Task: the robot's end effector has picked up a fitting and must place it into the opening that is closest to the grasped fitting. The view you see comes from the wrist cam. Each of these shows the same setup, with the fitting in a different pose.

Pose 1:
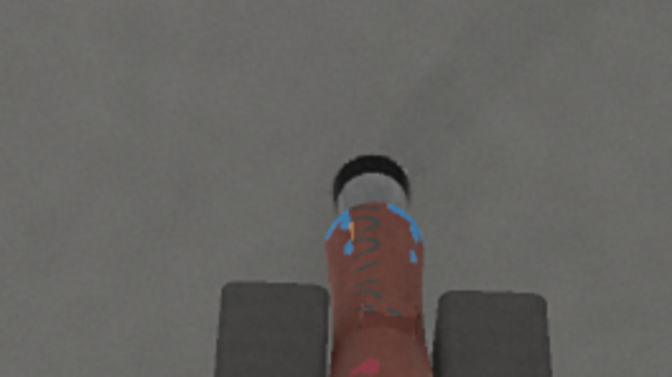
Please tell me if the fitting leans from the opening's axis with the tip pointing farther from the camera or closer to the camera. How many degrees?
0.0°
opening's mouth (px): (371, 193)
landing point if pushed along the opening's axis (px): (371, 193)
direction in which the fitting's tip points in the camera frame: [0.03, -0.41, 0.91]

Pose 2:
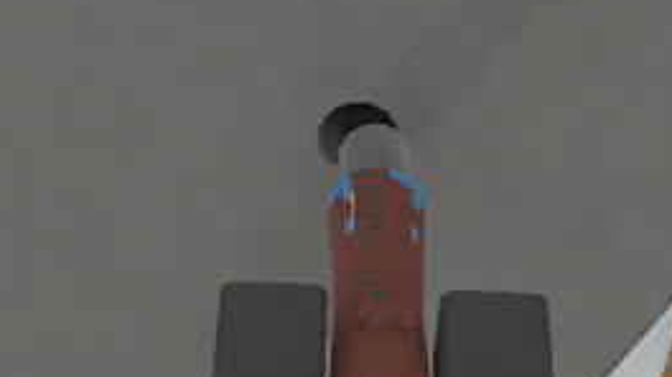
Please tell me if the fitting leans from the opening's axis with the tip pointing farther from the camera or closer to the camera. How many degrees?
5.1° farther
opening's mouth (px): (358, 138)
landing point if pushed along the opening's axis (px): (374, 140)
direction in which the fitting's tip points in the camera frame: [0.04, -0.53, 0.85]

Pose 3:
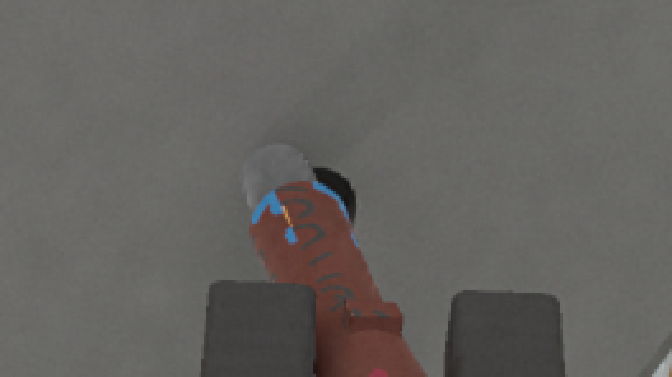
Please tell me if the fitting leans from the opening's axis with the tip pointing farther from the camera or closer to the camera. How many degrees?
4.7° closer
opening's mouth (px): (317, 206)
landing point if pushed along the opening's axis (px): (275, 173)
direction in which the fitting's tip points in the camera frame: [-0.17, -0.47, 0.86]

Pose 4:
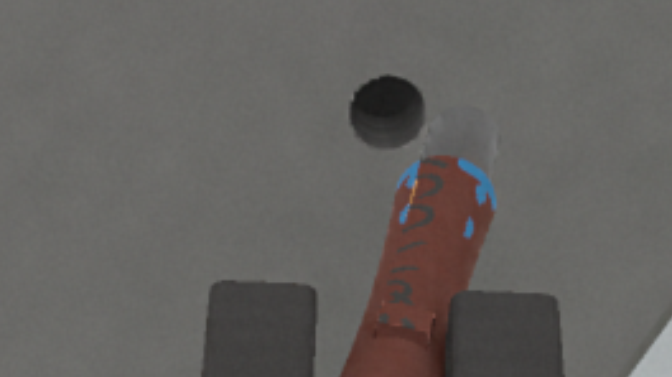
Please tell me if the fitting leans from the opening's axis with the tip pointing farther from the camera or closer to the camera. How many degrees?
7.9° closer
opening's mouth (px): (387, 113)
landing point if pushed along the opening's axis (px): (453, 101)
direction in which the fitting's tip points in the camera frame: [0.22, -0.57, 0.80]

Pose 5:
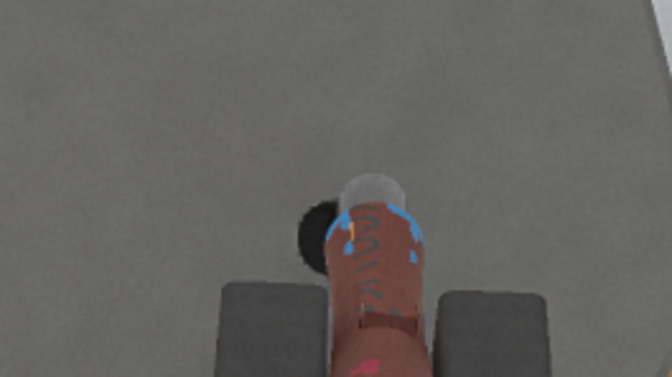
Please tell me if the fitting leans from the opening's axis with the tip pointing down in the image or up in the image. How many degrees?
21.7° up
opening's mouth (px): (335, 238)
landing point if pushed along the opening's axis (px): (356, 210)
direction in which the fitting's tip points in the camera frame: [0.03, -0.41, 0.91]

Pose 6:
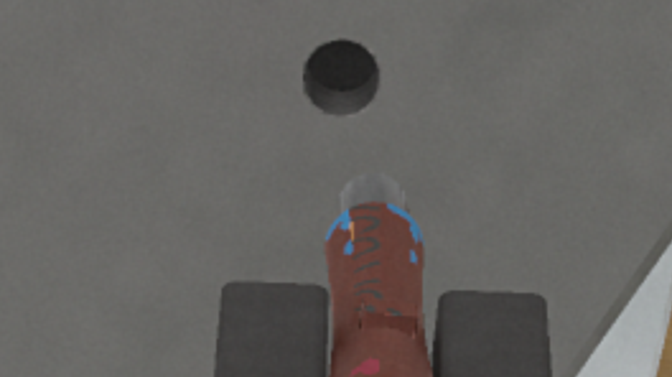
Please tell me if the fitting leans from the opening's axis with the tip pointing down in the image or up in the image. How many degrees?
3.0° up
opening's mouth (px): (341, 78)
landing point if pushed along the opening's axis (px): (371, 177)
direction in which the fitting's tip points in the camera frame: [0.03, -0.41, 0.91]

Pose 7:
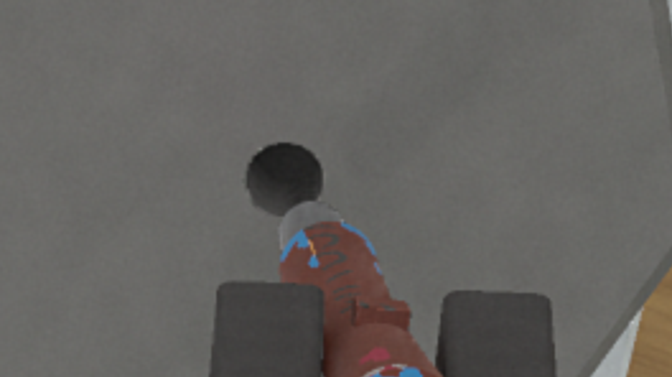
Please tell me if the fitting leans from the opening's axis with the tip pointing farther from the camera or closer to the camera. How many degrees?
4.8° farther
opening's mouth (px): (284, 180)
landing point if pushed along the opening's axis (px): (313, 215)
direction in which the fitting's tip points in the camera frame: [-0.10, -0.33, 0.94]
